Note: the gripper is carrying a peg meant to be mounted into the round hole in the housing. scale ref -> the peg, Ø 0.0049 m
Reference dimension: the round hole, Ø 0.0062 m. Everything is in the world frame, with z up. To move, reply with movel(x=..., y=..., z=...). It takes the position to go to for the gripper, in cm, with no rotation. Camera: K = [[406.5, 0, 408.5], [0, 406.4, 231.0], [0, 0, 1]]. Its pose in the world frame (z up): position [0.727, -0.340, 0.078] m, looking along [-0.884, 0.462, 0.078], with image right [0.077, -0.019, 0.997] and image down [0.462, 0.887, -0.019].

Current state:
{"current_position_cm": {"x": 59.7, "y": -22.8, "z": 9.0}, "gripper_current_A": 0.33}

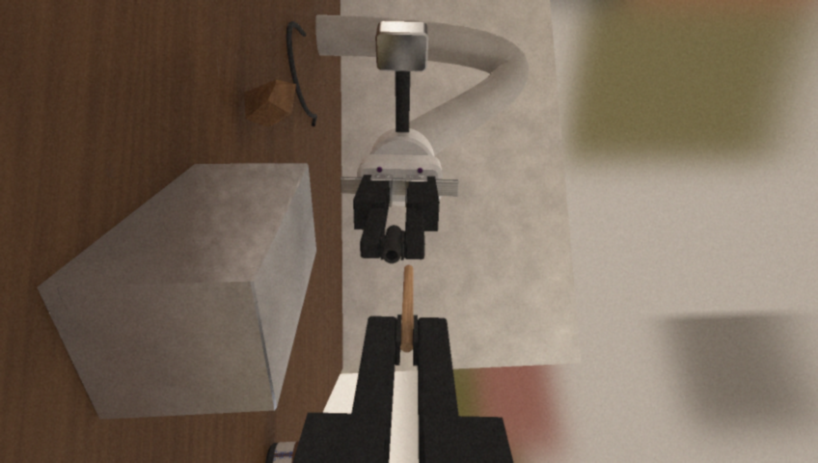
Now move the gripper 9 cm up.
movel(x=59.7, y=-22.8, z=18.0)
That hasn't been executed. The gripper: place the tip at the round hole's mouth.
movel(x=58.5, y=-22.9, z=8.1)
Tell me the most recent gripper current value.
0.33 A
